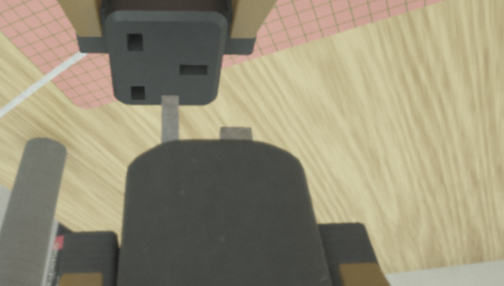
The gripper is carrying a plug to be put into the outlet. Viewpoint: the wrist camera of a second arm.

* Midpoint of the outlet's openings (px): (168, 69)
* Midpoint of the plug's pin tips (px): (205, 129)
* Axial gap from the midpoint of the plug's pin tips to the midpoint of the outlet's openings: 22.1 mm
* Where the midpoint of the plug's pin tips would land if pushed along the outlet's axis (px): (201, 67)
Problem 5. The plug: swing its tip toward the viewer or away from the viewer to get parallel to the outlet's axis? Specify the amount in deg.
0°
